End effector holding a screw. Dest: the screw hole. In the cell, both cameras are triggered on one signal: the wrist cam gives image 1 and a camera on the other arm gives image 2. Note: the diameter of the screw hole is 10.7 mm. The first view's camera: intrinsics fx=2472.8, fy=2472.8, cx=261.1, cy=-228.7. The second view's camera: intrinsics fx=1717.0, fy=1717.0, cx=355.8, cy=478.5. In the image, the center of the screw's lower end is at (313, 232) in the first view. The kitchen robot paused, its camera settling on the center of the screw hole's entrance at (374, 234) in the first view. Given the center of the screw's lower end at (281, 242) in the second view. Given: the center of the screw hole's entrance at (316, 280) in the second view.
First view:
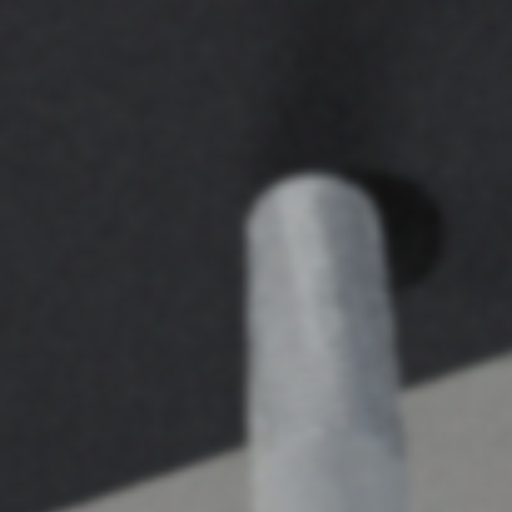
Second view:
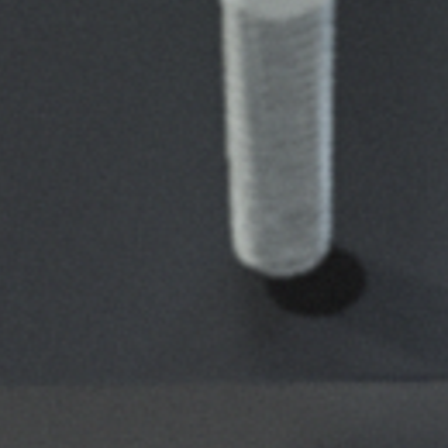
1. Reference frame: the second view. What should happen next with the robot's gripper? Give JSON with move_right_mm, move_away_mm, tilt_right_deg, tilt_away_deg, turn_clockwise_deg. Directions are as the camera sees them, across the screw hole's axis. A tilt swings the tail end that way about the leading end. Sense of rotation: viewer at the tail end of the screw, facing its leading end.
{"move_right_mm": 3.4, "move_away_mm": -3.4, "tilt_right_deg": -3, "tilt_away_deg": 1, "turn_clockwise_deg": 0}
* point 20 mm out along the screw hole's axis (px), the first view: (375, 383)
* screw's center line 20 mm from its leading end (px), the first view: (323, 384)
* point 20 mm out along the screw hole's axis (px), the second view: (307, 131)
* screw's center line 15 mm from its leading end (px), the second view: (279, 132)
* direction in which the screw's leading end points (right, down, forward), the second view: [-0.02, 0.60, 0.80]
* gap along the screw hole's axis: 2.5 mm
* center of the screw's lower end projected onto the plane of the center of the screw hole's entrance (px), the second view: (282, 259)
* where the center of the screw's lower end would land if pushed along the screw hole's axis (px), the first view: (313, 216)
